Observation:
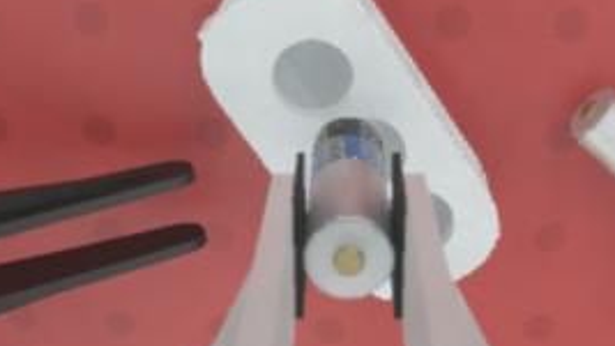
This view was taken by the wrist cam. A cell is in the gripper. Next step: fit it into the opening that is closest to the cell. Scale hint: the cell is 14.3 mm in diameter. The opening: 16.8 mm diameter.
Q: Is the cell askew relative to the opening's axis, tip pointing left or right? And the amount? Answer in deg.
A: 0°
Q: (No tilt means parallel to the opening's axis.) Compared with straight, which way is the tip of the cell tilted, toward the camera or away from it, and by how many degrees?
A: Away from the camera, 4°
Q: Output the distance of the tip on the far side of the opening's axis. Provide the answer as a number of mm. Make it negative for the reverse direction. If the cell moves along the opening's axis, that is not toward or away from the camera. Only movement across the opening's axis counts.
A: -3
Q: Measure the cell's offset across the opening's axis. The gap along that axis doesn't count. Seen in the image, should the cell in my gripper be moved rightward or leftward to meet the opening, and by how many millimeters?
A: Rightward, 4 mm
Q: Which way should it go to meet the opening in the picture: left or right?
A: Right
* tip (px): x=348, y=149
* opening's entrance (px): x=366, y=154
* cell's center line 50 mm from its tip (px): x=348, y=259
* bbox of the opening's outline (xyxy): [325, 117, 406, 190]
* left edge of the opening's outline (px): x=325, y=156
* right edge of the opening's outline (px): x=406, y=153
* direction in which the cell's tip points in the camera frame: [-0.01, -0.24, 0.97]
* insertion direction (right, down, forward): [-0.01, -0.30, 0.95]
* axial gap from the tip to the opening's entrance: 3 mm
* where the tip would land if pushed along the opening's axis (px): x=348, y=144
